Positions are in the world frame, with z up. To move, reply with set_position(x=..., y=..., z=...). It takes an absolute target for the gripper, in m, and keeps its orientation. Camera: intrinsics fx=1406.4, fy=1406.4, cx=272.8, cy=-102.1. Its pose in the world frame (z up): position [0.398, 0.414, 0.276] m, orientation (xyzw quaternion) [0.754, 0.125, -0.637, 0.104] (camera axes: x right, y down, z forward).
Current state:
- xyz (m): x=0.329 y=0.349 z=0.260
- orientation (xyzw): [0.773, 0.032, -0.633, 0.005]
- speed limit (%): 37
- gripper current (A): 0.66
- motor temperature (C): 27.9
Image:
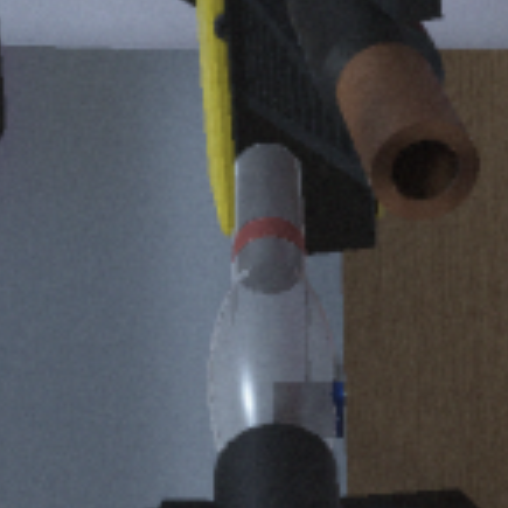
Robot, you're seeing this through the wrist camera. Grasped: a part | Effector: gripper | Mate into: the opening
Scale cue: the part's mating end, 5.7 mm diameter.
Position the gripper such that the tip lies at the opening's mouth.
set_position(x=0.325, y=0.346, z=0.245)
